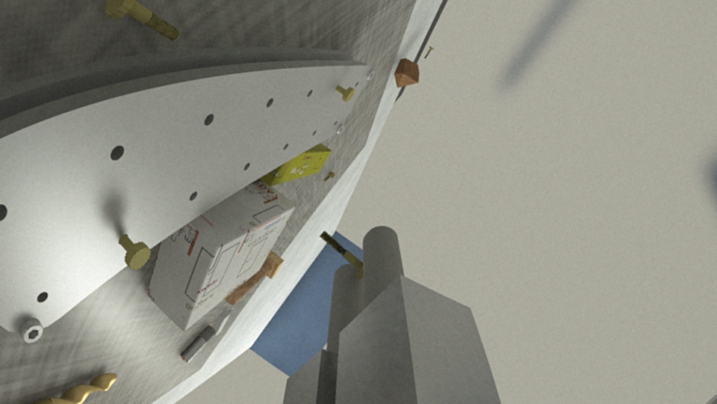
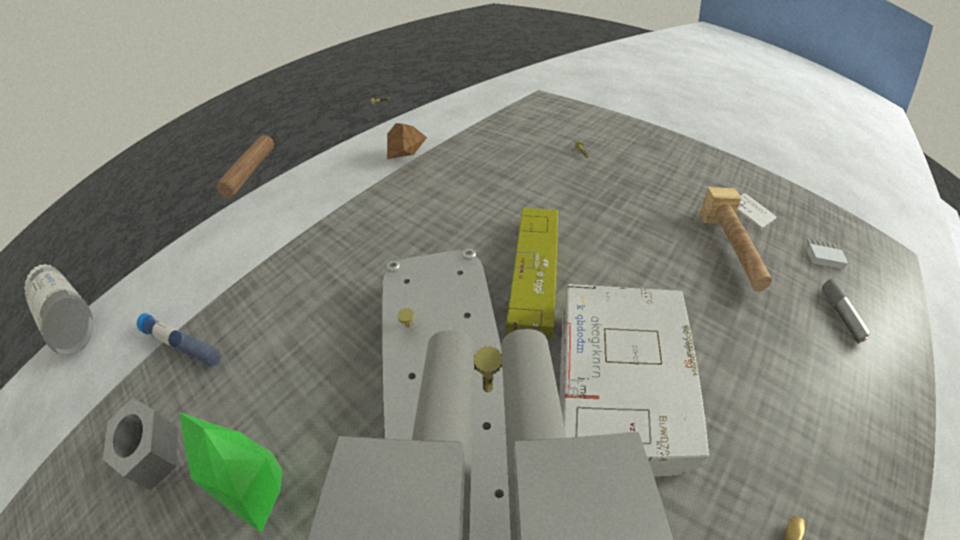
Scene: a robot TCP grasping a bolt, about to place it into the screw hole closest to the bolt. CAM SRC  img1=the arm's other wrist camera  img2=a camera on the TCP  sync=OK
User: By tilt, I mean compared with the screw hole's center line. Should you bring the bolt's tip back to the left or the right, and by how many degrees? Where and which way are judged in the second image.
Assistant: The right, 3°
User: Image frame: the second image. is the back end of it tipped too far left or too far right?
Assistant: right
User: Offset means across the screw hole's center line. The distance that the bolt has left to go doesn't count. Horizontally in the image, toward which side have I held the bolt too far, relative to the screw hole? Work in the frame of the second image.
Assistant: The right.
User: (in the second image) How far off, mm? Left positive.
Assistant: -1.9 mm
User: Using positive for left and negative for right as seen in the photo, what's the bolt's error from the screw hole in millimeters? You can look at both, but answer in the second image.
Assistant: -1.9 mm
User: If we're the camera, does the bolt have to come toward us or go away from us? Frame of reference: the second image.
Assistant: away from us
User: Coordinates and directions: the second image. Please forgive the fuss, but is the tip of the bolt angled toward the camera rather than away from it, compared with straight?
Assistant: No
